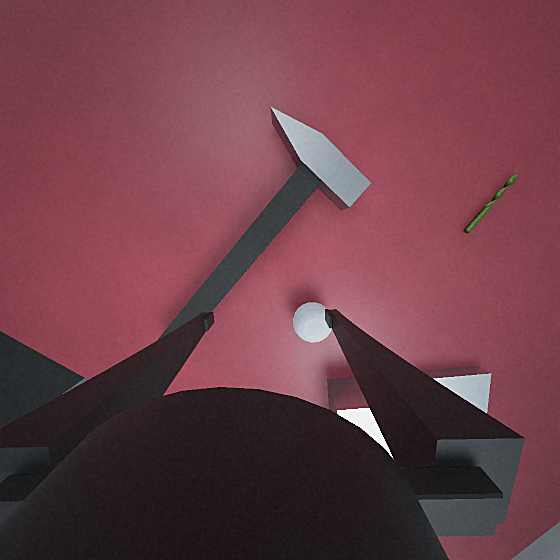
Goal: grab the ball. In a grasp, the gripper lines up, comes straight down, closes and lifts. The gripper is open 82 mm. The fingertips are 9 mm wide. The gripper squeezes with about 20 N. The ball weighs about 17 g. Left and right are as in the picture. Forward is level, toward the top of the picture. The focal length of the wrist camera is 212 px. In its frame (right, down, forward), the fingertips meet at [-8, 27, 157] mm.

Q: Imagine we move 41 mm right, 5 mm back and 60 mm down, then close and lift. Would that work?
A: No
